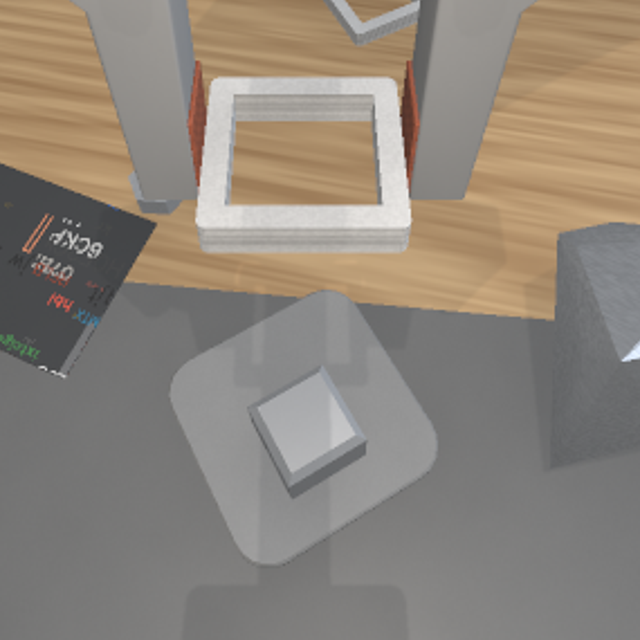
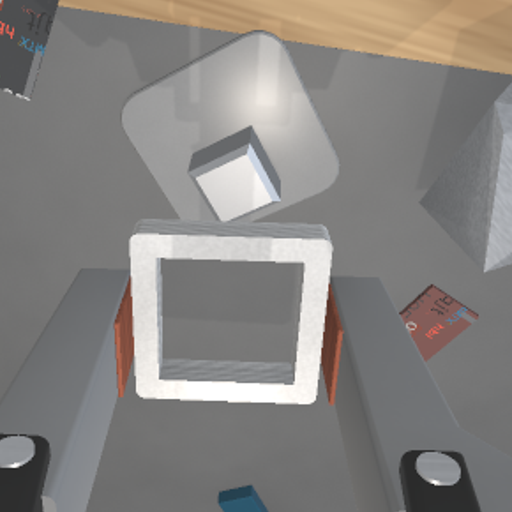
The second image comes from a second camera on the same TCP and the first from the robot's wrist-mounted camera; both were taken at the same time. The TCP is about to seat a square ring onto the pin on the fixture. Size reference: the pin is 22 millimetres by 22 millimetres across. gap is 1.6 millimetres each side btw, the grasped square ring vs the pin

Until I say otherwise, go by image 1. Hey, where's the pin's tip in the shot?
[305, 421]
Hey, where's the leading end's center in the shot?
[303, 172]
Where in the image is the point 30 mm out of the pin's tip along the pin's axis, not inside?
[300, 382]
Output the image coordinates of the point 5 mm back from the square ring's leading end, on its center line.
[303, 154]
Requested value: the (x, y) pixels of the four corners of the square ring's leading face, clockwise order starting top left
[214, 104], [392, 104], [408, 253], [198, 253]
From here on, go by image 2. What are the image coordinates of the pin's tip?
[234, 189]
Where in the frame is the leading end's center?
[228, 304]
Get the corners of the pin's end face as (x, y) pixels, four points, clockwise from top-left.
[195, 178], [246, 154], [272, 201], [222, 223]
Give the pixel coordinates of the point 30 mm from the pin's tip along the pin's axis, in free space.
[228, 239]
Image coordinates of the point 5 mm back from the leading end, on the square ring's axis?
[228, 318]
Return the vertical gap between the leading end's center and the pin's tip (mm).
85.0 mm
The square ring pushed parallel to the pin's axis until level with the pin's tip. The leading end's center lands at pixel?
[246, 132]
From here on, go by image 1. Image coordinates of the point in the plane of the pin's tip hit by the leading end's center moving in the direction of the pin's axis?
[317, 345]
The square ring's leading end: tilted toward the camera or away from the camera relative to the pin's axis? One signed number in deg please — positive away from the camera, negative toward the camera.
-7
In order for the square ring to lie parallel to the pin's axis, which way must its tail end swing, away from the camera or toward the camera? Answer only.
toward
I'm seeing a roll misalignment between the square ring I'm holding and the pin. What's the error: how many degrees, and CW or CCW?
29° CW
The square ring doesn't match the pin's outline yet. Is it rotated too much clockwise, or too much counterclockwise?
It's rotated too much clockwise.
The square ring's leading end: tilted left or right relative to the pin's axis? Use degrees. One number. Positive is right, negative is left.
-3
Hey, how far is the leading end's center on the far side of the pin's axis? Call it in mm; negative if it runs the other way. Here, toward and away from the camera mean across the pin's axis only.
18.8
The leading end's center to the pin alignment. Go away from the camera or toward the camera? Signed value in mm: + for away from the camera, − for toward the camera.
-18.8
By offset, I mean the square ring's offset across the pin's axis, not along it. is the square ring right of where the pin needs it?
yes
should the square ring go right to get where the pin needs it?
no
